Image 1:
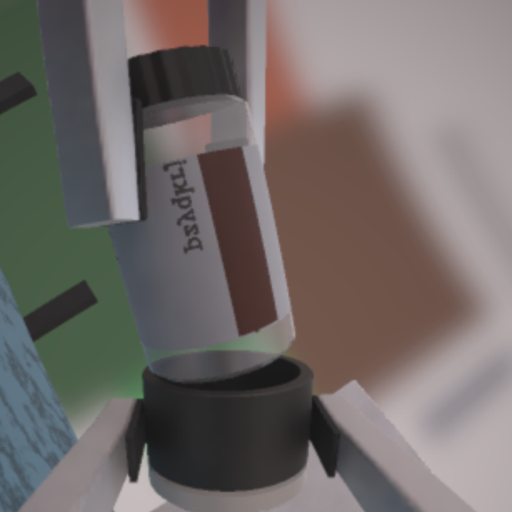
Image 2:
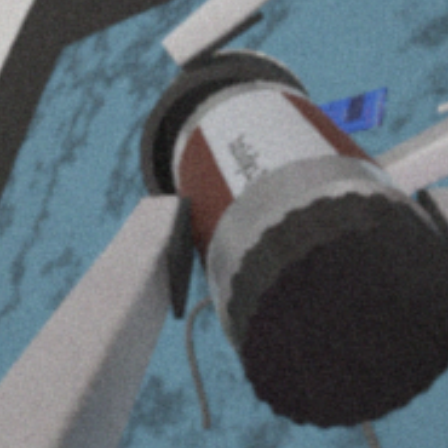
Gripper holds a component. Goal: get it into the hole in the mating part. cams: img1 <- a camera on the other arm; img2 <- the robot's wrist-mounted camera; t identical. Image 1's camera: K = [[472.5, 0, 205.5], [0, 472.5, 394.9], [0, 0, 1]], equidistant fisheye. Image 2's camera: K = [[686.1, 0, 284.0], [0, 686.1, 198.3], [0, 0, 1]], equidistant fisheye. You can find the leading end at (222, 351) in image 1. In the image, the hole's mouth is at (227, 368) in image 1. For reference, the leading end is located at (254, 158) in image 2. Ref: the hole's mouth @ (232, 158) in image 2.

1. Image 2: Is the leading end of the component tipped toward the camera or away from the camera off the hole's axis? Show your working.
Leading end at (254, 158)
50 mm back along its center line: (312, 253)
If it were straight, that would be at (253, 231)
The difference has a component of 21.2 px away from the camera
At about 4.93 px/mm, that's 21.2 / 4.93 = 4.3 mm
Its back end leans asin(4.3 / 50) = 5° that way, so its leading end points toward the camera
Final answer: toward
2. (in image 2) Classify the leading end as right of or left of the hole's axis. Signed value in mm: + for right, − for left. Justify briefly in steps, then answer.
Leading end at (254, 158), hole at (232, 158)
Gap along the axis ≈ 6.5 mm
Pushed straight in, it lands at (254, 152)
Its miss has a component of 20.9 px right
Scale that way ≈ 3.79 px/mm
Offset = 20.9 / 3.79 = 5.5 mm
Final answer: 5.5
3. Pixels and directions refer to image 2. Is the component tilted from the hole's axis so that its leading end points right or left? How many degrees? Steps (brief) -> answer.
Leading end at (254, 158)
50 mm back along its center line: (312, 253)
If it were straight, that would be at (253, 231)
The difference has a component of 61.8 px right
At about 5.31 px/mm, that's 61.8 / 5.31 = 11.6 mm
Its back end leans asin(11.6 / 50) = 13° that way, so its leading end points left
Final answer: 13° left
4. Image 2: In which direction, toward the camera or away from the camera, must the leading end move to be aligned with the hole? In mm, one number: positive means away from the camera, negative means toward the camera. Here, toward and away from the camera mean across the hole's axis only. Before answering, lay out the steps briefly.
Image 2: leading end at (254, 158), hole at (232, 158)
Image 1: leading end at (222, 351), hole at (227, 368)
Let g be the gap along the axis, d the offset away from image 2's camera, and s the offset to the right in image 2
s ≈ 5.5 mm
In image 2 it looks -0.6 mm out along the axis: 0.27 g + 0.96 d - 0.05 s = -0.6
In image 1 it looks 4.8 mm out along the axis: 0.96 g + 0.15 d - 0.21 s = 4.8
Solving: g = 6.5 mm, d = -2.2 mm
Final answer: 2.2
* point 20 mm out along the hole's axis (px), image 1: (227, 301)
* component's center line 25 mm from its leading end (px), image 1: (201, 265)
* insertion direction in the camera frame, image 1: [0.02, 0.95, 0.32]
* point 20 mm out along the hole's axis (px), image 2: (230, 181)
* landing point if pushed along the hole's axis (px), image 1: (222, 373)
